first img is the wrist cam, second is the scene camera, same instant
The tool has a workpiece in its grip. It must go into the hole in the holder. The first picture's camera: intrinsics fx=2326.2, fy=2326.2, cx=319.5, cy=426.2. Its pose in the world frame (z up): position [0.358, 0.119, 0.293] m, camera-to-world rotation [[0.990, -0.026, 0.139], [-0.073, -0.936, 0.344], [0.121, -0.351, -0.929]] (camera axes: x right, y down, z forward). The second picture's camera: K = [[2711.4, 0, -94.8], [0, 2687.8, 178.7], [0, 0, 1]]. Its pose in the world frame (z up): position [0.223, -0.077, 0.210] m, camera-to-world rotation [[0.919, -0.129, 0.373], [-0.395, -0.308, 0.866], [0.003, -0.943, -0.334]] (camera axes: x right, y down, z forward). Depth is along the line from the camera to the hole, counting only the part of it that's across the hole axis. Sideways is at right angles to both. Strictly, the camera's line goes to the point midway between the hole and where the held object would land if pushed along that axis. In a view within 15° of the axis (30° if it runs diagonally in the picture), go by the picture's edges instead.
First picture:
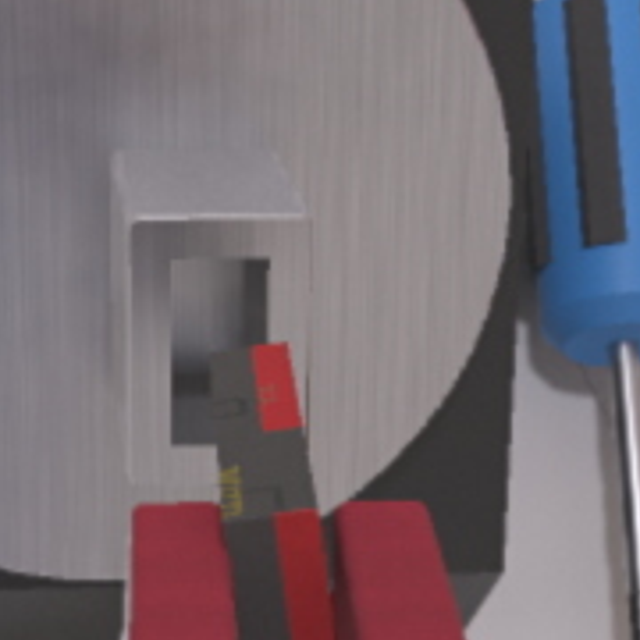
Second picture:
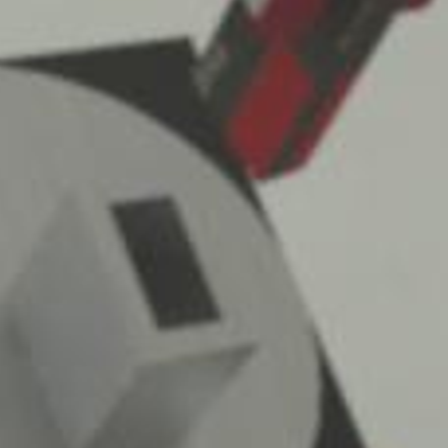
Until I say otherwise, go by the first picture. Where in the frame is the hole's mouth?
[219, 353]

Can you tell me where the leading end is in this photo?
[261, 437]

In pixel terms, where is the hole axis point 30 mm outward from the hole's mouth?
[254, 461]

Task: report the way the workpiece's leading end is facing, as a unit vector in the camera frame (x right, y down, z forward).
[-0.07, -0.33, 0.94]

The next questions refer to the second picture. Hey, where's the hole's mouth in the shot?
[165, 262]

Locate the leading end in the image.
[247, 123]

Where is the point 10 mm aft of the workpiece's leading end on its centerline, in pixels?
[272, 76]

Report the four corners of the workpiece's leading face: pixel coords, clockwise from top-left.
[191, 76], [237, 61], [304, 169], [257, 185]

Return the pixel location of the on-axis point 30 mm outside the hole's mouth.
[250, 136]

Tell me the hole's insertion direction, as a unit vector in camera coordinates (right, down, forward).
[-0.26, 0.52, 0.81]

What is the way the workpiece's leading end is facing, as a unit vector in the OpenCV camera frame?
[-0.19, 0.52, 0.83]

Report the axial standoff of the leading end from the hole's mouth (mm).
30

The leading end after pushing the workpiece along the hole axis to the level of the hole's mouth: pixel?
[163, 247]

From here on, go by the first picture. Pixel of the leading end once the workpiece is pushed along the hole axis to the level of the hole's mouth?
[225, 332]

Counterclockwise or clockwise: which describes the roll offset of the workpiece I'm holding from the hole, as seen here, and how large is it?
Counterclockwise, 8°.

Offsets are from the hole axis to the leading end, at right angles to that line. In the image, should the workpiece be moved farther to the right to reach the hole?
No

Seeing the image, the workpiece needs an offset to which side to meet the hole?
The left

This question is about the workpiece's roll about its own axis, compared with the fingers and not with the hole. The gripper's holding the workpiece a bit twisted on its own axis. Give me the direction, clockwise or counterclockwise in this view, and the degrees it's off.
Counterclockwise, 8°

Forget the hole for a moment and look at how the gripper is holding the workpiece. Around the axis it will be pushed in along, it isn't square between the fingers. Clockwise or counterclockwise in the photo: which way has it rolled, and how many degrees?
counterclockwise, 8 degrees

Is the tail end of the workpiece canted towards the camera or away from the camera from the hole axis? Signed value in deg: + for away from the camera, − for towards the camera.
-2

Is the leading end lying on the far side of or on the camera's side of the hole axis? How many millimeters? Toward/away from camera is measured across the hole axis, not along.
2 mm to the camera's side

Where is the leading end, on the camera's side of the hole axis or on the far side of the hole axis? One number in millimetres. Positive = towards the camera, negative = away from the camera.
2

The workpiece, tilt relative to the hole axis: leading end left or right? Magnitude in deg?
4 degrees right

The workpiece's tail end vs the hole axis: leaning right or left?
left

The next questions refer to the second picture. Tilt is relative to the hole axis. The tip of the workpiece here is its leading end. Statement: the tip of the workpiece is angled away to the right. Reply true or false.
true

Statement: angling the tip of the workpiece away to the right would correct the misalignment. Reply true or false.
false

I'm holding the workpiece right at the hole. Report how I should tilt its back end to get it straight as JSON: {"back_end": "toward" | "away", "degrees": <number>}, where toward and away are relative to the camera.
{"back_end": "away", "degrees": 3}
